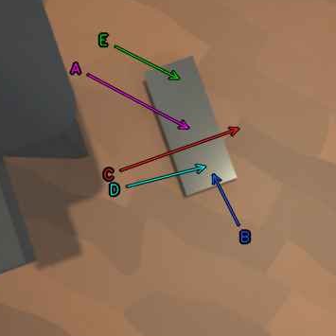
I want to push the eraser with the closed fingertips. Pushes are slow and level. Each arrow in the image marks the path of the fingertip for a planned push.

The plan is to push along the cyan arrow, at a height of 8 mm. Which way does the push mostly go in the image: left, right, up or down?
right

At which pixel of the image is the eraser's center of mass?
(190, 128)

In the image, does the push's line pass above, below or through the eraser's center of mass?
Below it

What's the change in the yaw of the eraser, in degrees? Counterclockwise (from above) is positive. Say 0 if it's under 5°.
23
